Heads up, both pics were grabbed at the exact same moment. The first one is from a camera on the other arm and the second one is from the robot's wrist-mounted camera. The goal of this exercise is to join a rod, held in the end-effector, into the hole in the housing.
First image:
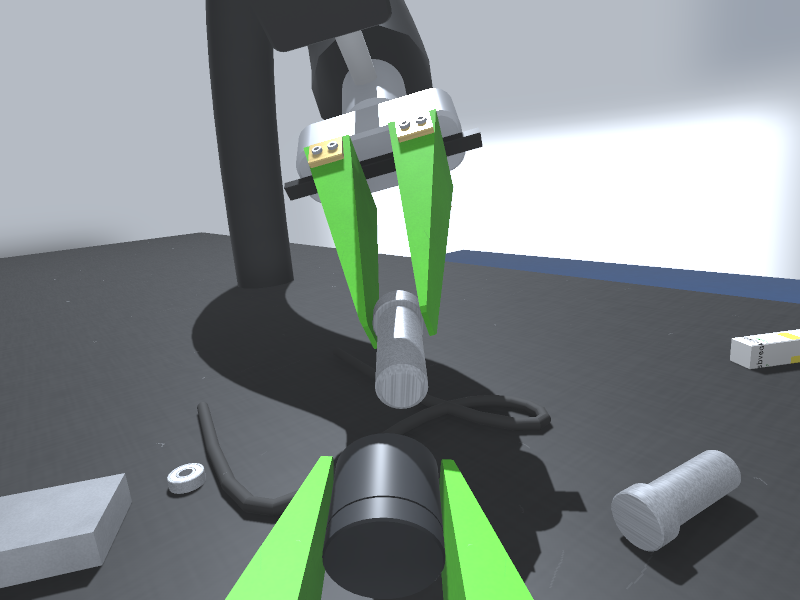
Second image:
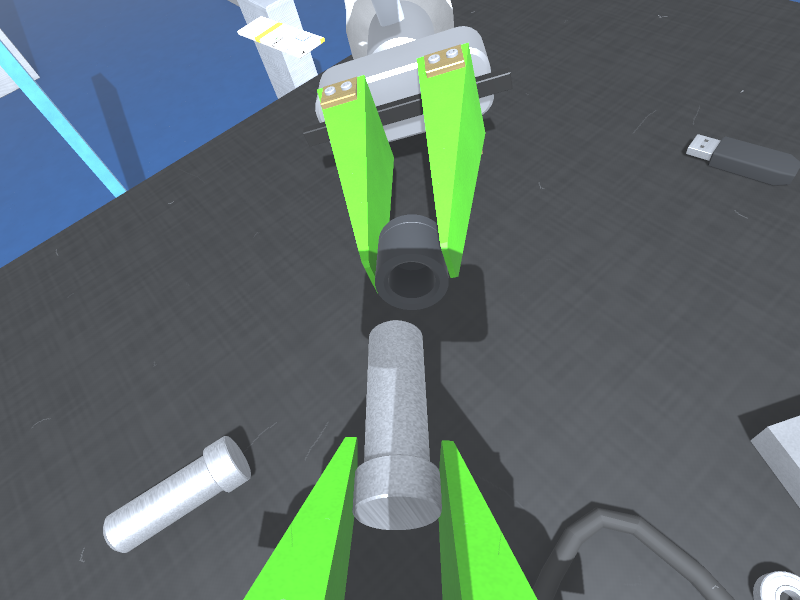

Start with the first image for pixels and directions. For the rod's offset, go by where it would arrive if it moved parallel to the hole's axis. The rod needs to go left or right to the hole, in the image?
Left
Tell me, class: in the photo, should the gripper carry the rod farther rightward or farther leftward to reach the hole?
It should carry it farther leftward.
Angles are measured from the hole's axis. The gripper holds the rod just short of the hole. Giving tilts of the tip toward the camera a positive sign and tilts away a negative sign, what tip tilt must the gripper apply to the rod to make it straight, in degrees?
-3°
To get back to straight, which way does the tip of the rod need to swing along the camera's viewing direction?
Away from the camera
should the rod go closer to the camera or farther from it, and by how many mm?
farther from the camera, 4.5 mm
